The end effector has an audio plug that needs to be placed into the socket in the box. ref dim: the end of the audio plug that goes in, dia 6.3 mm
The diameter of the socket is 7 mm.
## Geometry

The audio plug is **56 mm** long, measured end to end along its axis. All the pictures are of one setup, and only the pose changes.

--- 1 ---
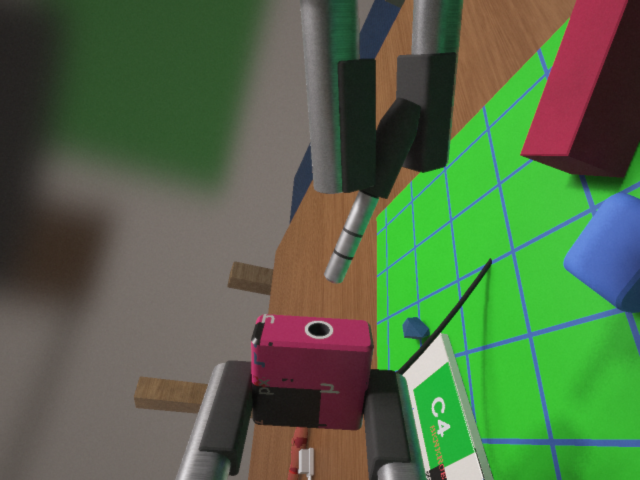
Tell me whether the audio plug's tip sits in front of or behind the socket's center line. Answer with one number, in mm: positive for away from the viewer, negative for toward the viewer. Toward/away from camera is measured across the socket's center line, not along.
6.1
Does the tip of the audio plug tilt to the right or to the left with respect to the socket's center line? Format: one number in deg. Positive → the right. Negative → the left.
-17
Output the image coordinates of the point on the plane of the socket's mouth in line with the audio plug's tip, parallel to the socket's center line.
[329, 318]

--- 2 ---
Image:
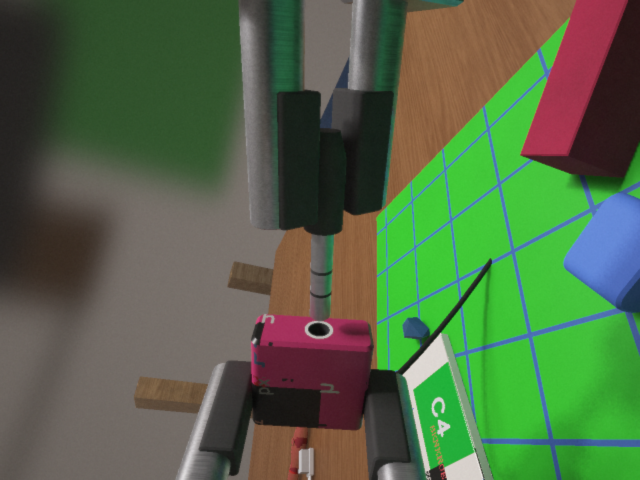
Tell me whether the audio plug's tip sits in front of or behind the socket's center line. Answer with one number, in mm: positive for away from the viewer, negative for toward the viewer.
0.0
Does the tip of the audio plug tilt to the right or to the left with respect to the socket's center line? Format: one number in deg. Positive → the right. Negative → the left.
2
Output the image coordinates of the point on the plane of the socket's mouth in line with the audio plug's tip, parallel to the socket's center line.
[318, 329]
